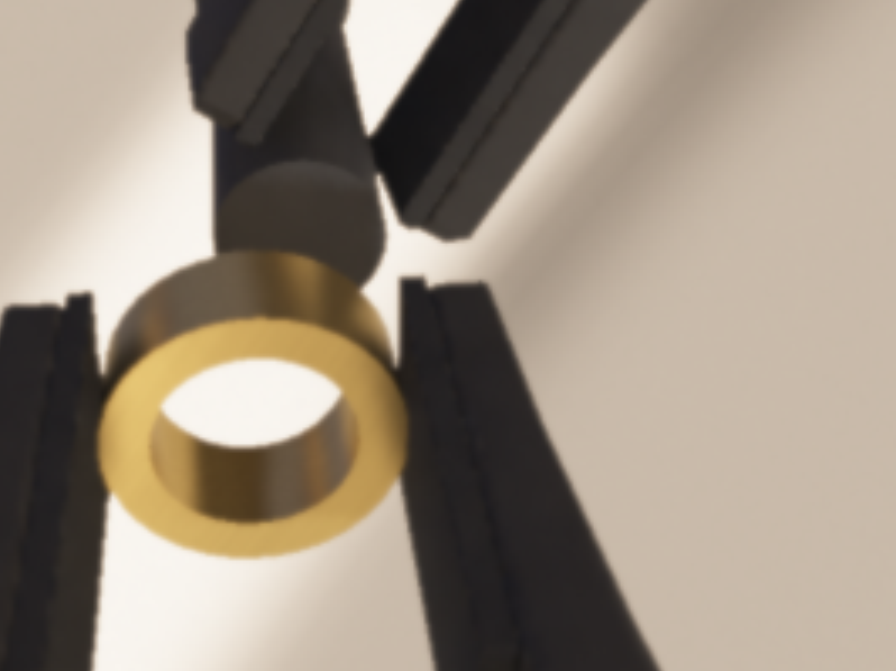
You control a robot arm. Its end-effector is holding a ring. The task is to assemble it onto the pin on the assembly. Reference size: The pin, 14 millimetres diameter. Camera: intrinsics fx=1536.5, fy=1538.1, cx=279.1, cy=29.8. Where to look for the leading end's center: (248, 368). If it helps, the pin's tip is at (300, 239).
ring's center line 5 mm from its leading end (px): (252, 413)
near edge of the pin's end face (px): (294, 161)
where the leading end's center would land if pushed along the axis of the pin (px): (245, 296)
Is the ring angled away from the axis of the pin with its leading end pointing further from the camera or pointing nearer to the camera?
nearer
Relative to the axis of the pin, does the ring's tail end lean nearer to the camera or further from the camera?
further
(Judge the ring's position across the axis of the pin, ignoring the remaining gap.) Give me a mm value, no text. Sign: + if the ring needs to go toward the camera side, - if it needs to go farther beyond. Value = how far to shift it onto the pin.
5
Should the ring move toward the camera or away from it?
toward
